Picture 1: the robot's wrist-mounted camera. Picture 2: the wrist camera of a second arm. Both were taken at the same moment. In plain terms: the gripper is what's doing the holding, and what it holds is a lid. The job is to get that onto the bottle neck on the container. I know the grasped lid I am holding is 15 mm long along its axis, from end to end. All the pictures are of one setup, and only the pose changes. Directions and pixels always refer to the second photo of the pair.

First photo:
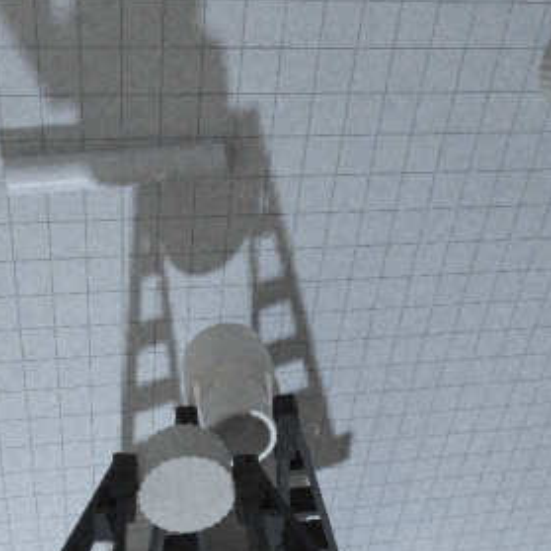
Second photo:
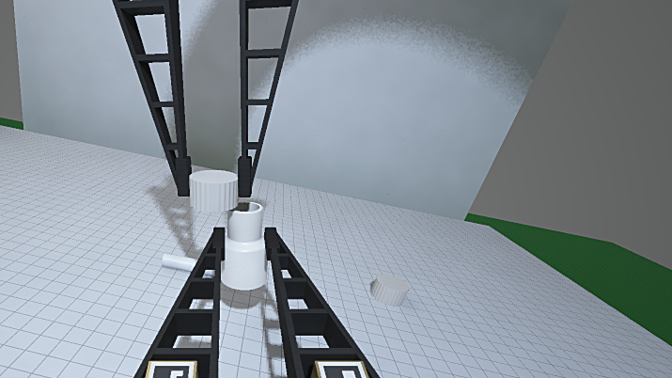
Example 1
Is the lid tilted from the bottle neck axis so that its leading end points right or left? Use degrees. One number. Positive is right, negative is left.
-2

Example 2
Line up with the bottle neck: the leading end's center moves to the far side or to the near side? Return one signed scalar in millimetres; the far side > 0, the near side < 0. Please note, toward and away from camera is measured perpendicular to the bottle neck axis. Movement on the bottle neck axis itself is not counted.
4

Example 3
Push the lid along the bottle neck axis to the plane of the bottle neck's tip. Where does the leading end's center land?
(214, 209)

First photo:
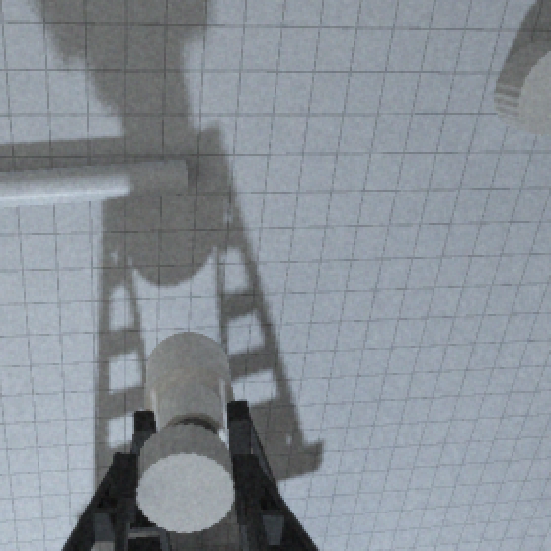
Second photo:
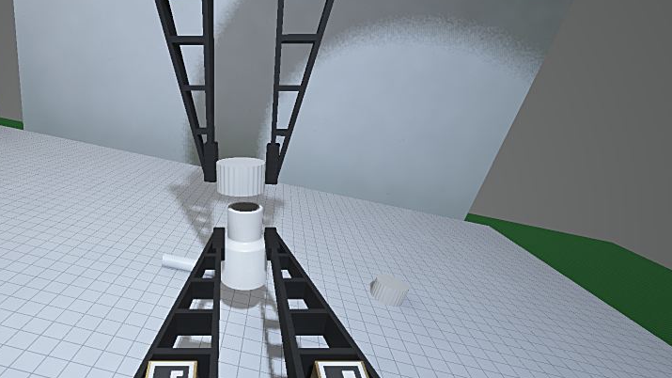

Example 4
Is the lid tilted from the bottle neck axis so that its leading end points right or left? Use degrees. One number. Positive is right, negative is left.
0

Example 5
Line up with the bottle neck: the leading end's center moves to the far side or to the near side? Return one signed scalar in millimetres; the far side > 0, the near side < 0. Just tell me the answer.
1

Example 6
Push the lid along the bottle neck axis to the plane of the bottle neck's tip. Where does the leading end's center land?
(240, 207)

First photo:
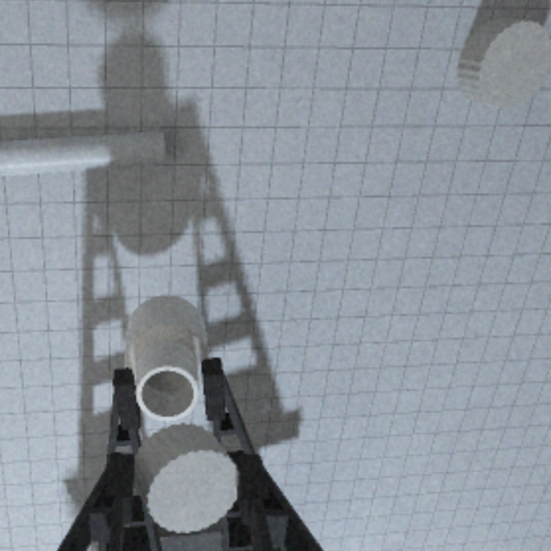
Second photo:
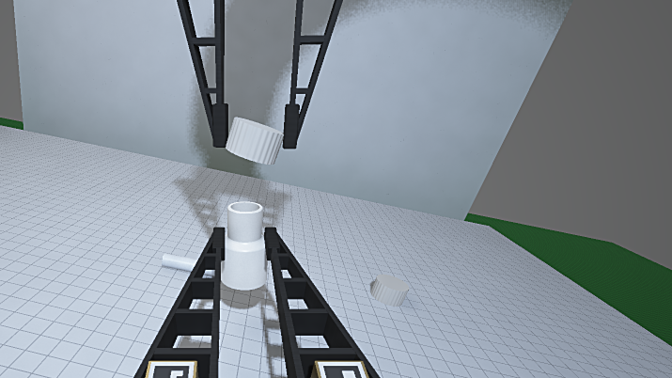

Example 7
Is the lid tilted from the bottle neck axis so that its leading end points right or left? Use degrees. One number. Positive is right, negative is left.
-17

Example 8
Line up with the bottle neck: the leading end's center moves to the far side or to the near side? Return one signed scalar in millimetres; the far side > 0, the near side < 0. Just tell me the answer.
6

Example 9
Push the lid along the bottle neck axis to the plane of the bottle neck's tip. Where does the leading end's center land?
(248, 210)

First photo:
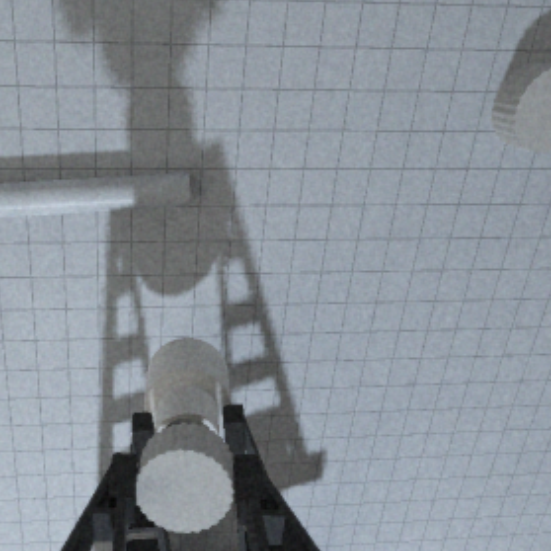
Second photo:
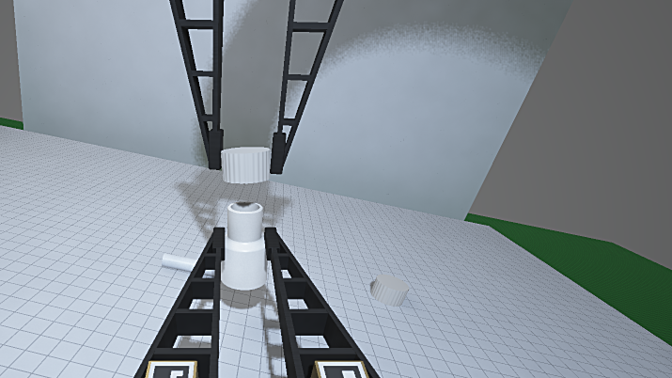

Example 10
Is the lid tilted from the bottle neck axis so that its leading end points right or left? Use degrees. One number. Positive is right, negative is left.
3

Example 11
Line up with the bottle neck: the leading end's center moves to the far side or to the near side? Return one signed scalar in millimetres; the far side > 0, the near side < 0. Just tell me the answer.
-2

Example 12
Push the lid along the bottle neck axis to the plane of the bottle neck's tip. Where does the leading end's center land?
(245, 205)
